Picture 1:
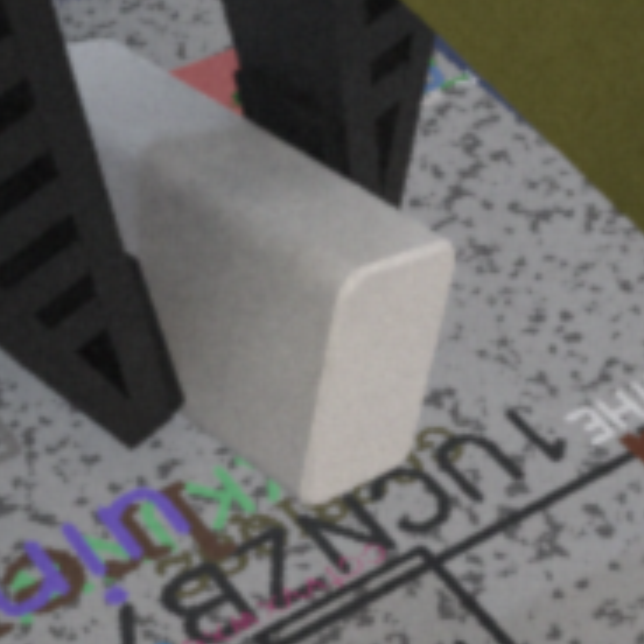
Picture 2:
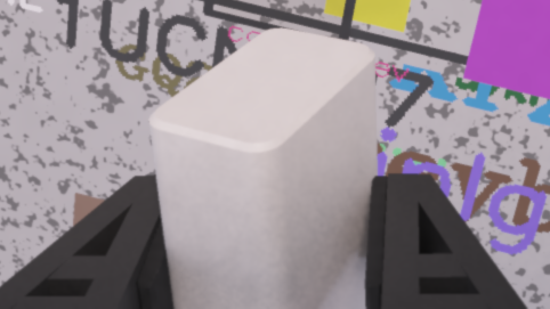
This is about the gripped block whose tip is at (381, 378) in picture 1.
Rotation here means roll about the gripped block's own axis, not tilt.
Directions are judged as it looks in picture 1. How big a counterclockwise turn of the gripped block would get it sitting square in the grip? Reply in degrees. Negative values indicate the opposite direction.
24

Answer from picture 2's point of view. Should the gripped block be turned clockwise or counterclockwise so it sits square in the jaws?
Counterclockwise

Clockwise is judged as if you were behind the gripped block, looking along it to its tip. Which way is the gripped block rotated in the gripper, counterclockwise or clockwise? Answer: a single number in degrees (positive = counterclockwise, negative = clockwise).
24

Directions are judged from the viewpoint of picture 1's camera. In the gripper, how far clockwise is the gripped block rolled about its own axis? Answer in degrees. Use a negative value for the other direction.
24
